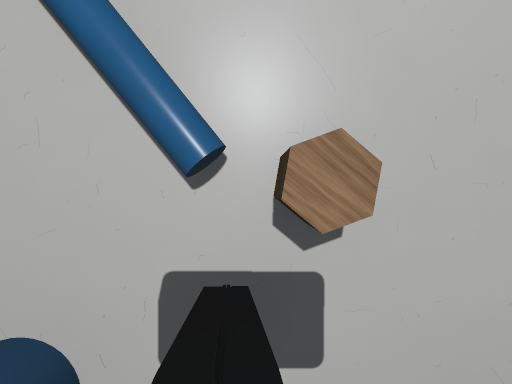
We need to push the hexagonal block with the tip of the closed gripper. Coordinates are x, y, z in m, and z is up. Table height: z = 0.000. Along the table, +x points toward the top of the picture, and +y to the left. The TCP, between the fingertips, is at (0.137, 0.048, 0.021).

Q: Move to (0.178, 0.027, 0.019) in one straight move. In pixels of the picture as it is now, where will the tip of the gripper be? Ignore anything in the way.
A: (279, 195)

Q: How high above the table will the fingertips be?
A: 0.019 m

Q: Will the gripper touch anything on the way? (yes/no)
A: yes
